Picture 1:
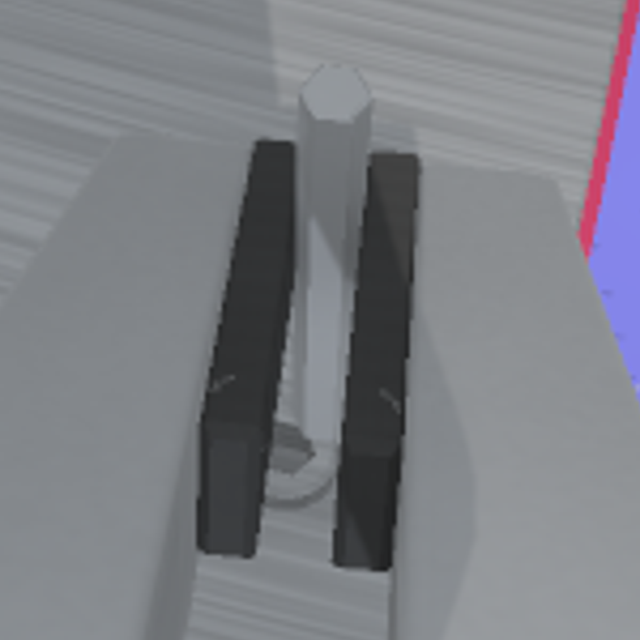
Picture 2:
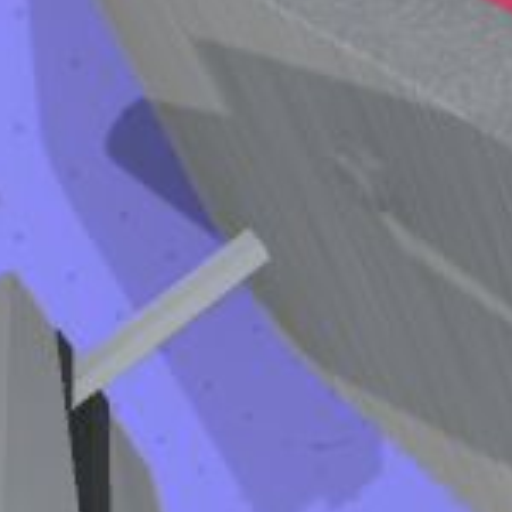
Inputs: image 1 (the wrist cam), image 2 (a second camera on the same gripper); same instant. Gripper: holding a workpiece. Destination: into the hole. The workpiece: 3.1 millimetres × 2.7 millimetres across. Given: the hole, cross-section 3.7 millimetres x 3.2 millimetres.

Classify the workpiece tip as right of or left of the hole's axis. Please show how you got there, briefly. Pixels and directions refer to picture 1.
Tip at (320, 418), hole at (284, 447)
Gap along the axis ≈ 8.9 mm
Pushed straight in, it lands at (318, 479)
Its miss has a component of 34.0 px right
Scale that way ≈ 17.13 px/mm
Offset = 34.0 / 17.13 = 2.0 mm
Answer: right
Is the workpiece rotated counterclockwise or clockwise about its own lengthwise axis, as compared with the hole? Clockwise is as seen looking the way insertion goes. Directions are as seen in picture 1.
counterclockwise
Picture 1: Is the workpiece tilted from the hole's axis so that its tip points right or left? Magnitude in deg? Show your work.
Tip at (320, 418)
30 mm back along its center line: (334, 128)
If it were straight, that would be at (334, 128)
The difference has a component of 0.0 px left
At about 23.66 px/mm, that's 0.0 / 23.66 = 0.0 mm
Its rear end leans asin(0.0 / 30) = 0° that way
Answer: 0°
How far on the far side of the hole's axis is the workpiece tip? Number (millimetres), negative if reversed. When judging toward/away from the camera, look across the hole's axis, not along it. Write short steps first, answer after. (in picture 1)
Picture 1: tip at (320, 418), hole at (284, 447)
Picture 2: tip at (258, 243), hole at (350, 186)
Let g be the gap along the axis, d the offset away from picture 1's camera, and s the offset to the right in picture 1
s ≈ 2.0 mm
In picture 1 it looks 1.7 mm out along the axis: 0.4 g + 0.92 d - 0.02 s = 1.7
In picture 2 it looks 7.8 mm out along the axis: 0.96 g + 0.25 d - 0.13 s = 7.8
Solving: g = 8.9 mm, d = -2.0 mm
Answer: -2.0
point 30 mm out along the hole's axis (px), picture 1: (287, 192)
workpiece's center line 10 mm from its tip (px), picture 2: (150, 325)
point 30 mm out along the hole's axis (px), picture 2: (33, 428)
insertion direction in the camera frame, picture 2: [0.80, -0.60, 0.08]
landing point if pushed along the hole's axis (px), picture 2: (351, 171)
